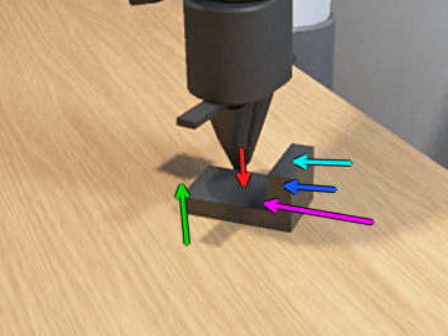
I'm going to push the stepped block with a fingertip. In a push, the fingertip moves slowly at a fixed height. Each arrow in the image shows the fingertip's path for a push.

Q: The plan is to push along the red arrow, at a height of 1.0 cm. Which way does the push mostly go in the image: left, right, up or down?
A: down

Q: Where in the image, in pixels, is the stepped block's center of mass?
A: (260, 191)

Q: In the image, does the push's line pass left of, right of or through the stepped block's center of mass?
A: Left of it

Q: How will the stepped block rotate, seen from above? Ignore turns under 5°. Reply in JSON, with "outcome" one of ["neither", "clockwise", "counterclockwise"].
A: {"outcome": "counterclockwise"}
